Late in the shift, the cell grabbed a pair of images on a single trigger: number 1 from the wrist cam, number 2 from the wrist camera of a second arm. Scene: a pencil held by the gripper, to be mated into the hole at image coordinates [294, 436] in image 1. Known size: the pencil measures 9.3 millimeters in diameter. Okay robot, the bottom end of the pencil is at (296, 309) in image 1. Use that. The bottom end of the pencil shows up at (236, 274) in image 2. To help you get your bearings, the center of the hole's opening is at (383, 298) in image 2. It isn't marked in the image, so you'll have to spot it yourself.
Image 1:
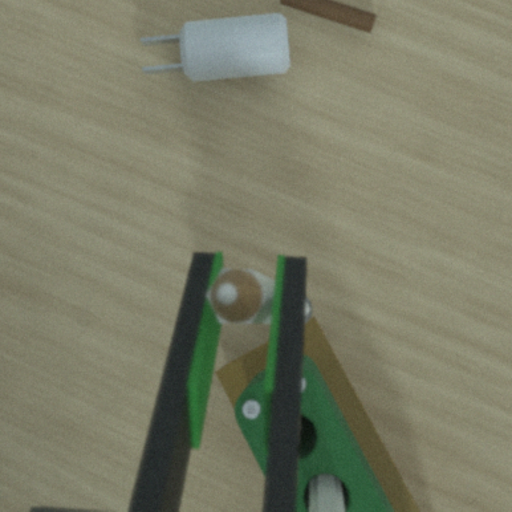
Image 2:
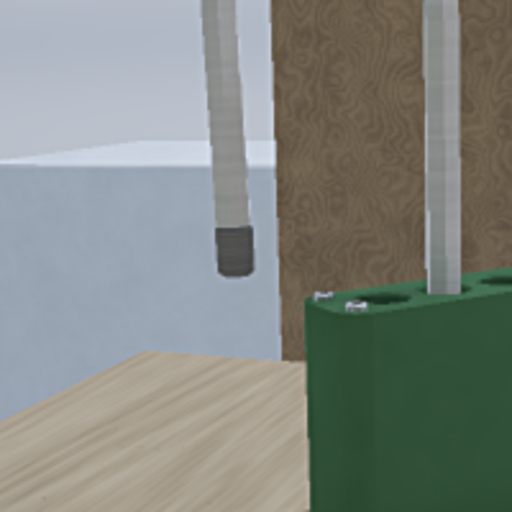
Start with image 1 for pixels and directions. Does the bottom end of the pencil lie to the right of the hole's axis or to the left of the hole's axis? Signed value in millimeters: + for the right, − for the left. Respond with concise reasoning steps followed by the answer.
Leading end at (296, 309), hole at (294, 436)
Gap along the axis ≈ 7.0 mm
Pushed straight in, it lands at (296, 308)
Its miss has a component of 4.0 px to the right
Scale that way ≈ 3.49 px/mm
Offset = 4.0 / 3.49 = 1.1 mm
Answer: +1.1
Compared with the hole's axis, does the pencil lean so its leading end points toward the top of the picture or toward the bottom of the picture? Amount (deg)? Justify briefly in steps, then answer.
Leading end at (296, 309)
50 mm back along its center line: (278, 305)
If it were straight, that would be at (291, 311)
The difference has a component of 5.8 px toward the top of the picture
At about 4.56 px/mm, that's 5.8 / 4.56 = 1.3 mm
Its back end leans asin(1.3 / 50) = 1° that way, so its leading end points toward the bottom of the picture
Answer: 1 degree down
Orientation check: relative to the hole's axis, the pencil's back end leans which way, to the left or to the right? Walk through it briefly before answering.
Leading end at (296, 309)
50 mm back along its center line: (278, 305)
If it were straight, that would be at (291, 311)
The difference has a component of 13.4 px to the left
At about 4.49 px/mm, that's 13.4 / 4.49 = 3.0 mm
Its back end leans asin(3.0 / 50) = 3° that way, so its leading end points to the right
Answer: Left
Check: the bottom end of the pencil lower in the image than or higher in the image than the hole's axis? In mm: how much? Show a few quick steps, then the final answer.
Leading end at (296, 309), hole at (294, 436)
Gap along the axis ≈ 7.0 mm
Pushed straight in, it lands at (296, 308)
Its miss has a component of 127.7 px toward the top of the picture
Scale that way ≈ 3.59 px/mm
Offset = 127.7 / 3.59 = 35.6 mm
Answer: 35.6 mm higher
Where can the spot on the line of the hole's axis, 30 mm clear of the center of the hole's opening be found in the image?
(291, 456)
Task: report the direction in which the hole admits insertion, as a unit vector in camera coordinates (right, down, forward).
[0.08, 0.17, 0.98]
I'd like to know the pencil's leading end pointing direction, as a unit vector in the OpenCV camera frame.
[0.14, 0.19, 0.97]
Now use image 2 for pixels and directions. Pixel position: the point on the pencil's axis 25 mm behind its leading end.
(230, 173)
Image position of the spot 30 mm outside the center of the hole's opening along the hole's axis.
(380, 176)
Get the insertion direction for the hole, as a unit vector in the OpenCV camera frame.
[0.03, 0.99, 0.14]
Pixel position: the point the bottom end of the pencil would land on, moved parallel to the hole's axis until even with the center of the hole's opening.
(237, 302)
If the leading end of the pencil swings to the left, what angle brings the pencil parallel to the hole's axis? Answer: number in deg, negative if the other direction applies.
+1
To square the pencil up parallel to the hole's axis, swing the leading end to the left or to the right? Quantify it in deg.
1 degree left
